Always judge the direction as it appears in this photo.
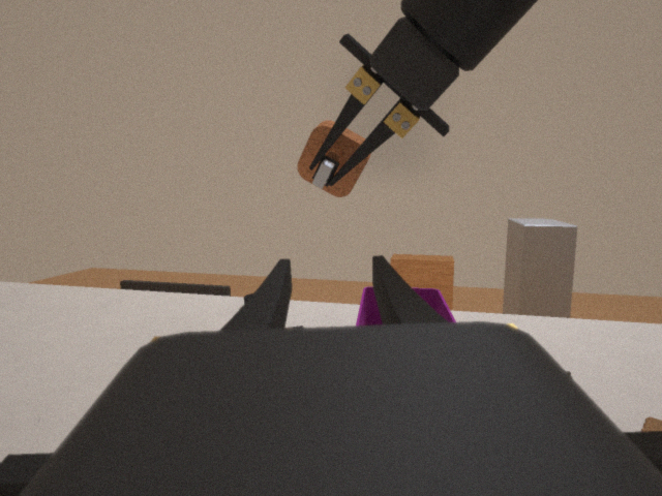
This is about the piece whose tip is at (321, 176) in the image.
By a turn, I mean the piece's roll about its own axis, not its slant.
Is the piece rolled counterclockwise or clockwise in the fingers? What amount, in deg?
12 degrees counterclockwise

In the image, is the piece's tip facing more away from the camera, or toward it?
Toward
